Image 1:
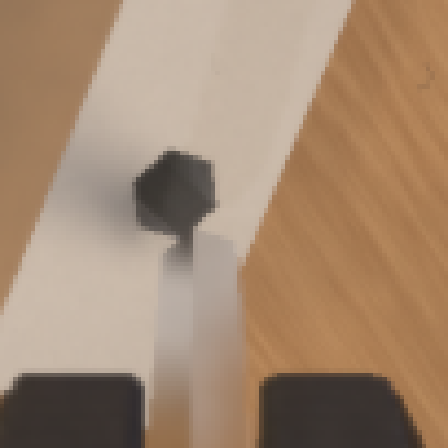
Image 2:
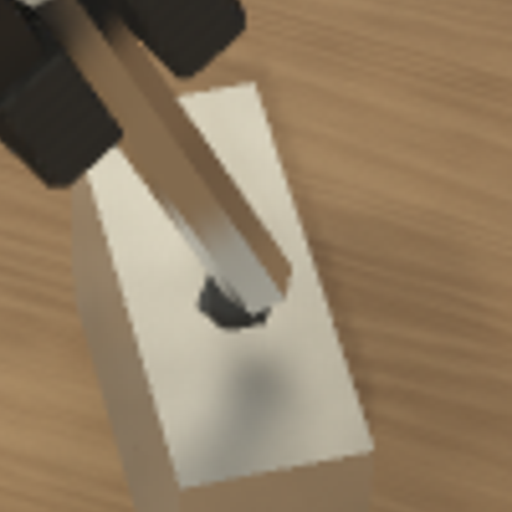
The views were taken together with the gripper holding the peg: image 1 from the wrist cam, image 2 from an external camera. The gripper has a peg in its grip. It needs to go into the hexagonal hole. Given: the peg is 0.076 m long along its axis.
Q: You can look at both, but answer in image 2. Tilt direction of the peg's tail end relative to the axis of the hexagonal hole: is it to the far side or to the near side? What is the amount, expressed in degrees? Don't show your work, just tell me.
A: 10 degrees to the near side
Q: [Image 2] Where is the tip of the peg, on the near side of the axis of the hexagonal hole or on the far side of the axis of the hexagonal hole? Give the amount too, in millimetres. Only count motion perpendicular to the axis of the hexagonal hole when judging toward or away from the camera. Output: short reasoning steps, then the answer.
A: Image 2: tip at (259, 282), hexagonal hole at (236, 299)
Image 1: tip at (202, 269), hexagonal hole at (175, 194)
Let g be the gap along the axis, d the offset away from image 2's camera, and s the offset to the right in image 2
s ≈ 2.8 mm
In image 2 it looks 2.2 mm out along the axis: 0.59 g + 0.81 d = 2.2
In image 1 it looks 3.6 mm across the axis (down is positive): -0.99 d - 0.12 s = 3.6
Solving: g = 9.2 mm, d = -4.0 mm
Final answer: 4.0 mm to the near side
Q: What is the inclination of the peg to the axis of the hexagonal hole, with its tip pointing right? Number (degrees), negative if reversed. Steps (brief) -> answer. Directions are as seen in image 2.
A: Tip at (259, 282)
50 mm back along its center line: (122, 87)
If it were straight, that would be at (272, 19)
The difference has a component of 145.9 px left
At about 8.88 px/mm, that's 145.9 / 8.88 = 16.4 mm
Its tail end leans asin(16.4 / 50) = 19° that way, so its tip points right
Final answer: +19
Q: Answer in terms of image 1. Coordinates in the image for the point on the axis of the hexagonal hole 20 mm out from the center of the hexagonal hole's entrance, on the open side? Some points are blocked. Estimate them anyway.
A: (245, 261)
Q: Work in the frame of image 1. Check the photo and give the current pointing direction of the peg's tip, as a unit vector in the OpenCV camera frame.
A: [0.02, -0.30, 0.95]
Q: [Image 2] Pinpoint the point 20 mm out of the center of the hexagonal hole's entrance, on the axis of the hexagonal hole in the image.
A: (240, 202)
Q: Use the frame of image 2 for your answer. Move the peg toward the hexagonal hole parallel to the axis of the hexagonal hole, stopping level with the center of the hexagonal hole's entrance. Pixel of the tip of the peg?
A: (257, 326)
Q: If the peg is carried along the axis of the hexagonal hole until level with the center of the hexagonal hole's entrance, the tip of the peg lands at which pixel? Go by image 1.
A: (171, 237)
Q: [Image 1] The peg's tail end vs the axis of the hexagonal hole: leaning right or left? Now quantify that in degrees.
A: 21 degrees left
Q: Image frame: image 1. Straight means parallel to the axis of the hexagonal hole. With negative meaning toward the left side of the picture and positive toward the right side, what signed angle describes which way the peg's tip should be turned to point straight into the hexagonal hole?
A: -21°
